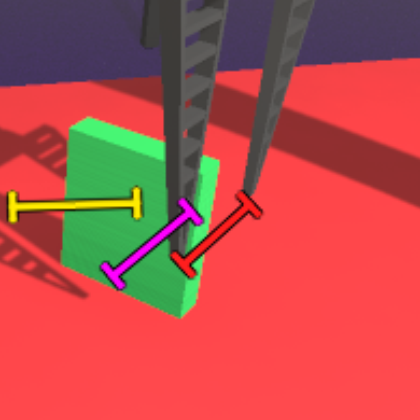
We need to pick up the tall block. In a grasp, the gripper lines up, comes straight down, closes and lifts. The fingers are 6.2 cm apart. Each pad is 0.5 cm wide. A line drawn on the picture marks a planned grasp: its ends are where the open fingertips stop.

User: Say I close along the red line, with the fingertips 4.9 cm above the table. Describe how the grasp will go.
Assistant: The fingers miss it, and close on air.
